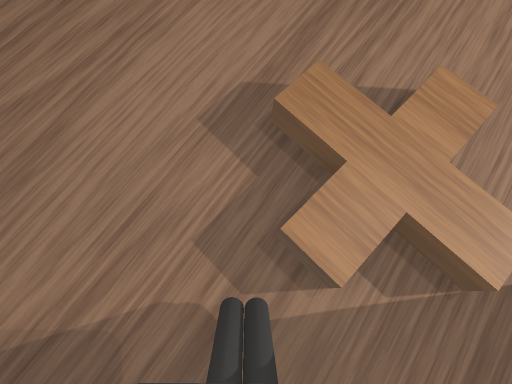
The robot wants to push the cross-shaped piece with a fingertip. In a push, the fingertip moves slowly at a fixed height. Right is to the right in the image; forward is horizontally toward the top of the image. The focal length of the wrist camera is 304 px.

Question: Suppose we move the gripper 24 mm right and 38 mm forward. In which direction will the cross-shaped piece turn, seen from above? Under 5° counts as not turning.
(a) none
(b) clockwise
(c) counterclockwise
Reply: b

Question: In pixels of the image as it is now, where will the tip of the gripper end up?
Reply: [312, 206]

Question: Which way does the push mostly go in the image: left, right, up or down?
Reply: up

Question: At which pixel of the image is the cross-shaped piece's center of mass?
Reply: [388, 170]
